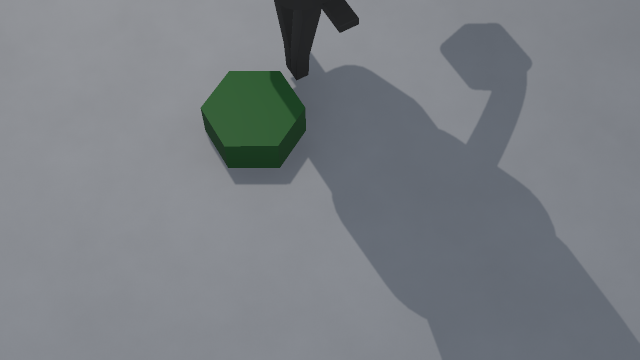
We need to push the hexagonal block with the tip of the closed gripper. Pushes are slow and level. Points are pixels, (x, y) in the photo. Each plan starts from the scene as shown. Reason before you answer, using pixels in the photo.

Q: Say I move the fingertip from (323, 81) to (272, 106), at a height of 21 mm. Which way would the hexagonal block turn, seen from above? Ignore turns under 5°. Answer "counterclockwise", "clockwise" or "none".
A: Center of mass: (254, 119)
Looking along the push, its line passes 1 mm left of the center of mass.
That leaves almost no lever to turn it.
Answer: none

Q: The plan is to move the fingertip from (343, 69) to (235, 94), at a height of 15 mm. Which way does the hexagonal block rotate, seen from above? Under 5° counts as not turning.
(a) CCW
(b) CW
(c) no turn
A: Center of mass: (254, 119)
Looking along the push, its line passes 22 mm right of the center of mass.
Pushing on the right turns it counterclockwise.
Answer: a

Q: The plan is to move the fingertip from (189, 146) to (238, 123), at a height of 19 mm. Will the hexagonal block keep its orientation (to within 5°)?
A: Center of mass: (254, 119)
Looking along the push, its line passes 1 mm right of the center of mass.
That leaves almost no lever to turn it.
Answer: Yes

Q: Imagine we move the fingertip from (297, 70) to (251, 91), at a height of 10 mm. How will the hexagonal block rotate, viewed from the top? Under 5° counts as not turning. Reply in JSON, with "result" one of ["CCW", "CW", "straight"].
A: Center of mass: (254, 119)
Looking along the push, its line passes 23 mm right of the center of mass.
Pushing on the right turns it counterclockwise.
Answer: {"result": "CCW"}

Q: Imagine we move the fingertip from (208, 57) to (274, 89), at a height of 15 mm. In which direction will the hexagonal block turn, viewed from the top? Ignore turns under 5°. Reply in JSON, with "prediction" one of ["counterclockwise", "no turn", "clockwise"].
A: Center of mass: (254, 119)
Looking along the push, its line passes 27 mm left of the center of mass.
Pushing on the left turns it clockwise.
Answer: {"prediction": "clockwise"}

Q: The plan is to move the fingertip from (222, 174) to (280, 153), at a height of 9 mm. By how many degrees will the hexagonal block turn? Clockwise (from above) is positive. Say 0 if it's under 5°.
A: Center of mass: (254, 119)
Looking along the push, its line passes 29 mm right of the center of mass.
Pushing on the right turns it counterclockwise.
Answer: -39

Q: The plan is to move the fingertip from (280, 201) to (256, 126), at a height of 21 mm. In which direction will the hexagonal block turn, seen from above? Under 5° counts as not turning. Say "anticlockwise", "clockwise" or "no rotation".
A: Center of mass: (254, 119)
Looking along the push, its line passes 1 mm left of the center of mass.
That leaves almost no lever to turn it.
Answer: no rotation

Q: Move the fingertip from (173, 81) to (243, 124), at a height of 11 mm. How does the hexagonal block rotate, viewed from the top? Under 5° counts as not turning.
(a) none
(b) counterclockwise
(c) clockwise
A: Center of mass: (254, 119)
Looking along the push, its line passes 7 mm right of the center of mass.
Pushing on the right turns it counterclockwise.
Answer: b
